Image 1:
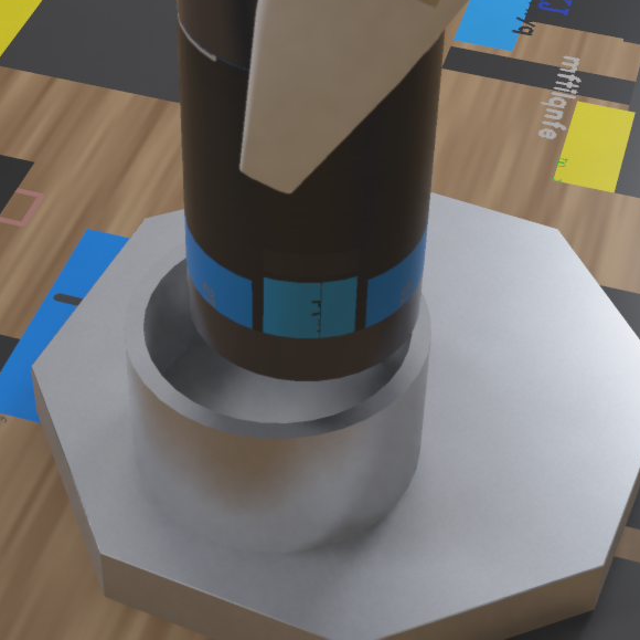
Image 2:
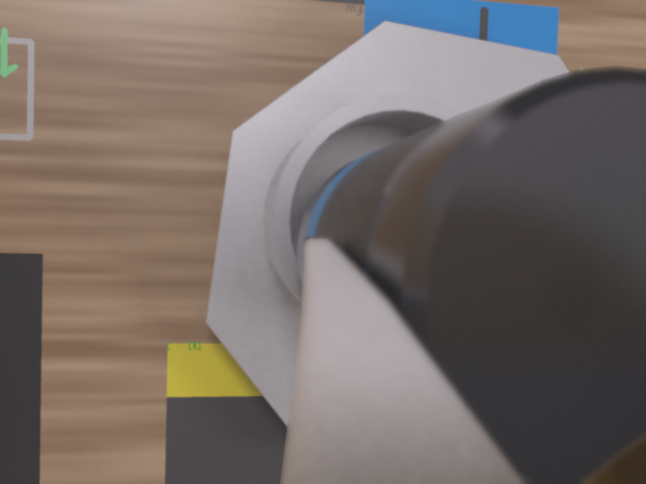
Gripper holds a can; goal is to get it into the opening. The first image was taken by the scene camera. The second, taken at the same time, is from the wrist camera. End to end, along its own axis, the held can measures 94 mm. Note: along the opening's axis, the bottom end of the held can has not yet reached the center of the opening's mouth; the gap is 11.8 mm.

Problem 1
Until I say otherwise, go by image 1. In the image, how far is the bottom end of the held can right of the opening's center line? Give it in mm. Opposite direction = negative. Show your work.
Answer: Leading end at (304, 303), opening at (278, 322)
Gap along the axis ≈ 11.8 mm
Pushed straight in, it lands at (303, 343)
Its miss has a component of 25.6 px right
Scale that way ≈ 4.7 px/mm
Offset = 25.6 / 4.7 = 5.4 mm
Final answer: 5.4
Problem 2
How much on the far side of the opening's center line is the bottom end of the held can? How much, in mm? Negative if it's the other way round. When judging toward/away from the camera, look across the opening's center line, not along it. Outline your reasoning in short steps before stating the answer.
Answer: Image 1: leading end at (304, 303), opening at (278, 322)
Image 2: leading end at (395, 251), opening at (400, 222)
Let g be the gap along the axis, d the offset away from image 1's camera, and s the offset to the right in image 1
s ≈ 5.4 mm
In image 1 it looks 4.0 mm out along the axis: 0.71 g + 0.71 d - 0.01 s = 4.0
In image 2 it looks -1.1 mm out along the axis: 0.27 g + 0.92 d + 0.27 s = -1.1
Solving: g = 12.0 mm, d = -6.3 mm
Final answer: -6.3
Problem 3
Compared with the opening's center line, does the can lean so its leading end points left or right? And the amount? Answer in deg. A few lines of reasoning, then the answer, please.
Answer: Leading end at (304, 303)
30 mm back along its center line: (307, 192)
If it were straight, that would be at (307, 192)
The difference has a component of 0.0 px right
At about 5.14 px/mm, that's 0.0 / 5.14 = 0.0 mm
Its rear end leans asin(0.0 / 30) = 0° that way
Final answer: 0°
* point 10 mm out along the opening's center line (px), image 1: (278, 288)
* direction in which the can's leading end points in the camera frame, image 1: [-0.02, 0.74, 0.67]
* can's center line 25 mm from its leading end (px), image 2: (427, 256)
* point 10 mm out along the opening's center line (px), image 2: (411, 222)
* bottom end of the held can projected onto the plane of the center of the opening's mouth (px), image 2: (383, 248)
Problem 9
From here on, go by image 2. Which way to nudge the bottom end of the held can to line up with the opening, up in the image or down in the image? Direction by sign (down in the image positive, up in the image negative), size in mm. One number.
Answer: -6.8
